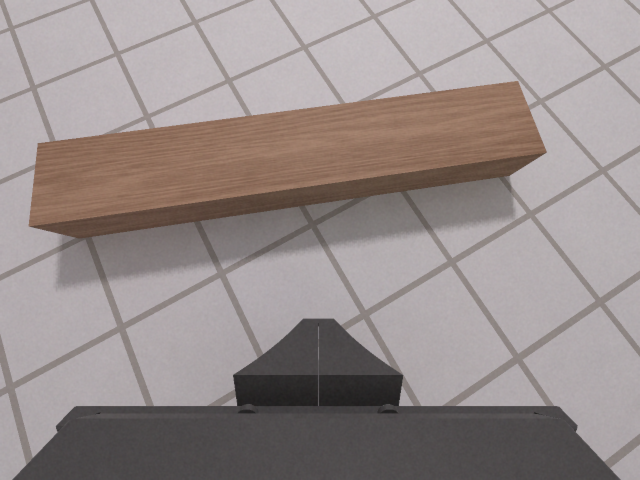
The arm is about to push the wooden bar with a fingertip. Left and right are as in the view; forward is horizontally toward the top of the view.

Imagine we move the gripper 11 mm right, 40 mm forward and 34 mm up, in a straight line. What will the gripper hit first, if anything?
Nothing

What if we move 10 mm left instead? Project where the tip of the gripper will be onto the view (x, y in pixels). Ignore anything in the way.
[296, 332]

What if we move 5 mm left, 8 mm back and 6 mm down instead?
[307, 349]

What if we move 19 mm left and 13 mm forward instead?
[276, 303]

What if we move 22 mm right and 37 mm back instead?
[372, 426]
